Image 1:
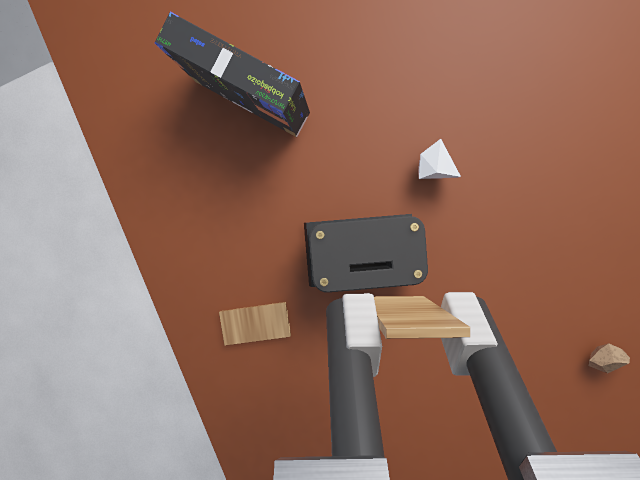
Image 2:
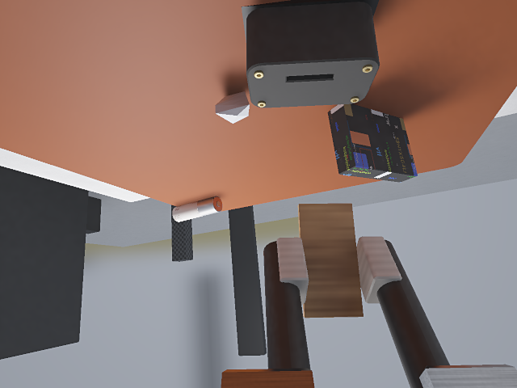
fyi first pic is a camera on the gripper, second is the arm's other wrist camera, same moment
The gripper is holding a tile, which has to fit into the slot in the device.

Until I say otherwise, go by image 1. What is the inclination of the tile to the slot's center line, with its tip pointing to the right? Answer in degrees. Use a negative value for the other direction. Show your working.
Tip at x=393, y=300
30 mm back along its center line: x=417, y=322
If it were straight, that would be at x=417, y=322
The difference has a component of 0.0 px to the right
At about 3.87 px/mm, that's 0.0 / 3.87 = 0.0 mm
Its tail end leans asin(0.0 / 30) = 0° that way
Final answer: 0
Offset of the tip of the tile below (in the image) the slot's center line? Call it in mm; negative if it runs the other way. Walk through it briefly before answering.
Tip at x=393, y=300, slot at x=371, y=267
Gap along the axis ≈ 58.6 mm
Pushed straight in, it lands at x=369, y=276
Its miss has a component of 9.6 px toward the bottom of the picture
Scale that way ≈ 2.05 px/mm
Offset = 9.6 / 2.05 = 4.7 mm
Final answer: 4.7
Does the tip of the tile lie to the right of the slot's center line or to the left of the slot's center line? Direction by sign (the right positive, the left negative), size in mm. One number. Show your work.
Tip at x=393, y=300, slot at x=371, y=267
Gap along the axis ≈ 58.6 mm
Pushed straight in, it lands at x=369, y=276
Its miss has a component of 2.0 px to the left
Scale that way ≈ 2.05 px/mm
Offset = 2.0 / 2.05 = 1.0 mm
Final answer: -1.0
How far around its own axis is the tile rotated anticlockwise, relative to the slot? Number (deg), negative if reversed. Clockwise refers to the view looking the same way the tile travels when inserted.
-4
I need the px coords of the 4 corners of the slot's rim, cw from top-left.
x=349, y=265, x=391, y=261, x=392, y=268, x=350, y=272
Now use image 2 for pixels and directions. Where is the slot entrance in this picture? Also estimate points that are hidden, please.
x=310, y=78
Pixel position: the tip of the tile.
x=324, y=204
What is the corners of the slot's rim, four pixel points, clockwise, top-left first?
x=286, y=77, x=334, y=74, x=333, y=79, x=286, y=81
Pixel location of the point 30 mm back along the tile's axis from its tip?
x=331, y=288
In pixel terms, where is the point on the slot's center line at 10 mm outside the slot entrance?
x=311, y=98
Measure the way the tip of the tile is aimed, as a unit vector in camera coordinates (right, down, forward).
[-0.01, -0.96, 0.28]
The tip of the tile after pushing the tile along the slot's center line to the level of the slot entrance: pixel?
x=314, y=71
